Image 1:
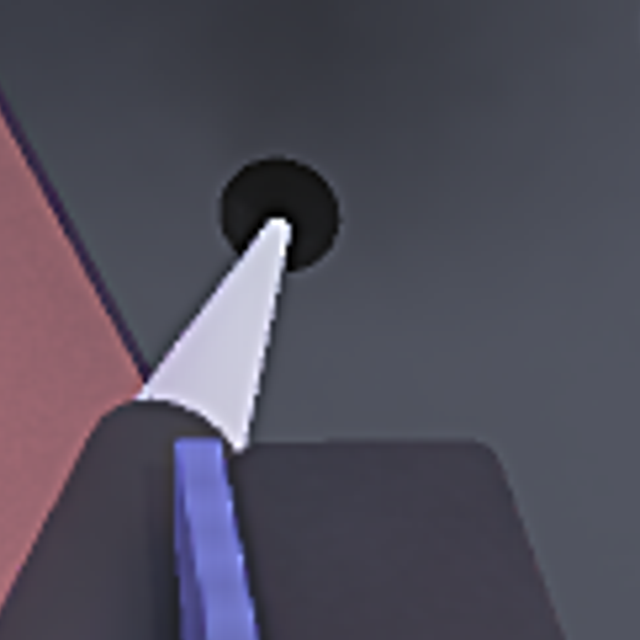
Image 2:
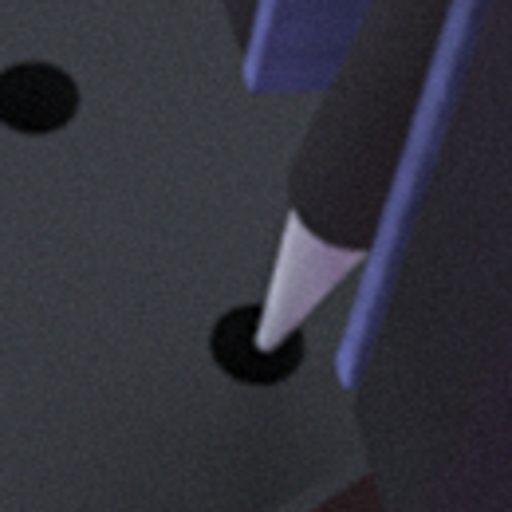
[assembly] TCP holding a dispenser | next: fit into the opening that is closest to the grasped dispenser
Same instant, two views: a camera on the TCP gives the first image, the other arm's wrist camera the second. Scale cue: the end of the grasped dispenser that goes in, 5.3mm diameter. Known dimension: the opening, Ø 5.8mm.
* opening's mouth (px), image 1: (279, 215)
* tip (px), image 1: (278, 228)
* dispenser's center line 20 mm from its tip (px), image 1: (174, 459)
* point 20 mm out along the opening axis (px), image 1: (270, 434)
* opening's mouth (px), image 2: (257, 344)
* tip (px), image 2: (266, 341)
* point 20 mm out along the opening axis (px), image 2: (304, 142)
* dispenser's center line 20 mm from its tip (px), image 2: (346, 201)
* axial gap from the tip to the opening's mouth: 0.3 mm
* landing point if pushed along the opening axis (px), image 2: (266, 343)
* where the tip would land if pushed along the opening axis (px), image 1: (278, 225)
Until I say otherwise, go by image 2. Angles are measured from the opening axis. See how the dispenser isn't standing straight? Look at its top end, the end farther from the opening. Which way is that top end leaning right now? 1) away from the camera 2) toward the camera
2
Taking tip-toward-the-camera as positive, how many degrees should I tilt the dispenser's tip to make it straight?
9 degrees
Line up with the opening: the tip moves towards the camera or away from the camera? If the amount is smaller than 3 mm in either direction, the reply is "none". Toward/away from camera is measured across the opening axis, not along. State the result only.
none
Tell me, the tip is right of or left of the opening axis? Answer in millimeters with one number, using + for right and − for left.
+0.5
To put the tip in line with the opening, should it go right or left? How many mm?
0.5 mm left
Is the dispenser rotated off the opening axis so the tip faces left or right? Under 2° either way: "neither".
left
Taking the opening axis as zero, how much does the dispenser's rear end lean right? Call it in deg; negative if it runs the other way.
+7
